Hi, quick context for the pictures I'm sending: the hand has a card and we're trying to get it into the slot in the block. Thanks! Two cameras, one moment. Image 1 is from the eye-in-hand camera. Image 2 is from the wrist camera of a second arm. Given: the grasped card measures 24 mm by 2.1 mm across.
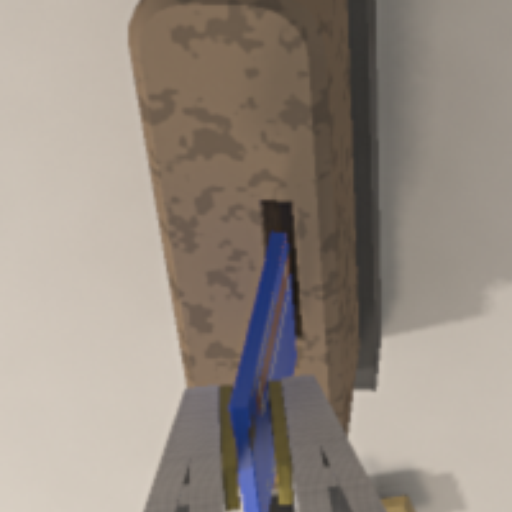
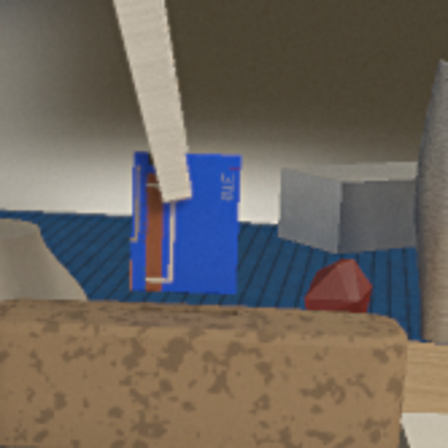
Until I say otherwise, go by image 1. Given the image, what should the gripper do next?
Move the card 1.0 mm left. Then slide it straight in.
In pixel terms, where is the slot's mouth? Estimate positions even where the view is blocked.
(282, 273)
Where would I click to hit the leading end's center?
(284, 296)
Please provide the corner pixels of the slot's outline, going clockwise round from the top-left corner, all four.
(260, 201), (292, 202), (302, 338), (274, 337)
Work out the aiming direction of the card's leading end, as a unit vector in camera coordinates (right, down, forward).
[0.04, -0.59, 0.81]
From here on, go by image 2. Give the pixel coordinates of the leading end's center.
(183, 291)
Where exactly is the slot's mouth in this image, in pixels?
(178, 309)
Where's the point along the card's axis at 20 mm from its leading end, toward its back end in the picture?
(185, 206)
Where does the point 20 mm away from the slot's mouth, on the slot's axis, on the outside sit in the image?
(181, 224)
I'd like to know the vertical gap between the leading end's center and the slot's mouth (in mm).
4.2
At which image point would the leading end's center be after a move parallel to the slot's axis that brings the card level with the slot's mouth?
(182, 309)
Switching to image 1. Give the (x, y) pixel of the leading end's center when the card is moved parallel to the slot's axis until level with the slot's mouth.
(288, 277)
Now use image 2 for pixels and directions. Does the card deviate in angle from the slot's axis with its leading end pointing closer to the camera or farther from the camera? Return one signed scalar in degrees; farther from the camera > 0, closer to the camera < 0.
0
